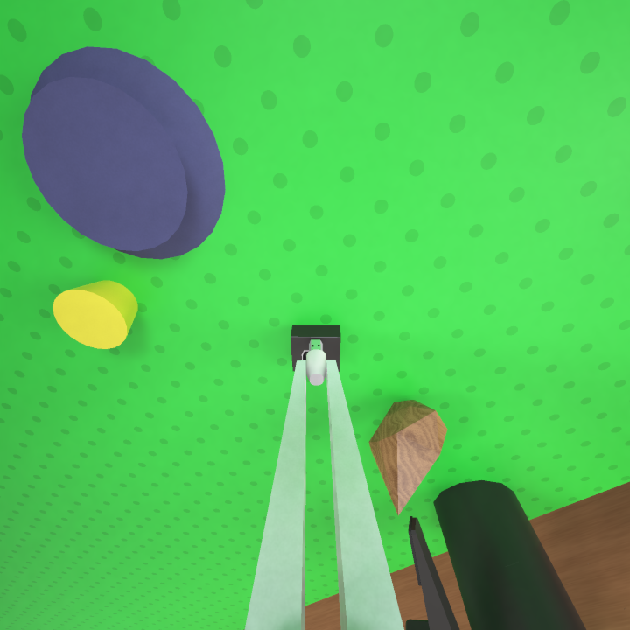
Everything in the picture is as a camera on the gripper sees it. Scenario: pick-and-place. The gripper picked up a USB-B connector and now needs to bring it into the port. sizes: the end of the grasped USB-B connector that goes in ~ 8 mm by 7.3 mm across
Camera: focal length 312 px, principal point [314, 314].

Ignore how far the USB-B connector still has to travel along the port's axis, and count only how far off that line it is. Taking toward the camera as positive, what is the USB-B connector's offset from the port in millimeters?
10.9 mm
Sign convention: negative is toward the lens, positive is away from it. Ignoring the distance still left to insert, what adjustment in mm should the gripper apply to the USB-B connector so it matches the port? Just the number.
10.9
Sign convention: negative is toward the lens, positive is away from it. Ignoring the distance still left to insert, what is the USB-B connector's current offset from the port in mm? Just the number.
-10.9
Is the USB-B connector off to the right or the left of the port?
It's off to the right.
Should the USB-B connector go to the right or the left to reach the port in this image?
The left
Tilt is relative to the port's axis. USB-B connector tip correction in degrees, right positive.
3
